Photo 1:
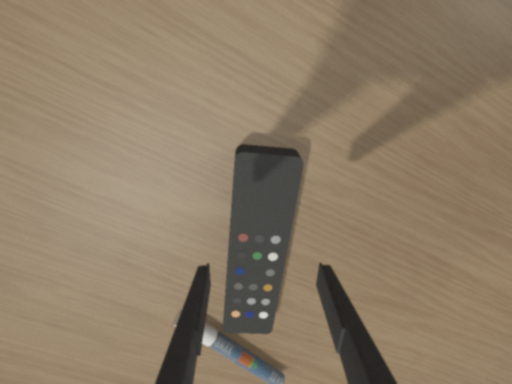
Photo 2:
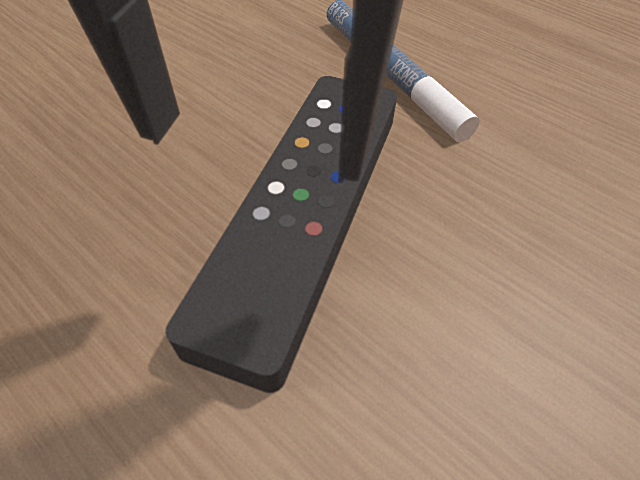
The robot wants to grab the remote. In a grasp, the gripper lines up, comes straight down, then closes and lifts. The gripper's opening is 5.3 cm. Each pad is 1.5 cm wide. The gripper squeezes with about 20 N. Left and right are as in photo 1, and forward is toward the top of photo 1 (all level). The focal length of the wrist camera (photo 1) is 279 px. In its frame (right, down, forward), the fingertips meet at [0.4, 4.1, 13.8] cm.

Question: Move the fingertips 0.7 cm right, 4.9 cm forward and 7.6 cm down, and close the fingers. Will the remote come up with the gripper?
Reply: No.

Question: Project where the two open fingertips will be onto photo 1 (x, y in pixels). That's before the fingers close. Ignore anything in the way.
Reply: [228, 135] and [308, 136]

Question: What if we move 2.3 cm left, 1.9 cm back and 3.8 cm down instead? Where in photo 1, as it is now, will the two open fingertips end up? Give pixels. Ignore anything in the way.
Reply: [183, 255] and [266, 254]

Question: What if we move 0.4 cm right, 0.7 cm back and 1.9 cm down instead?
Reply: [222, 260] and [315, 260]
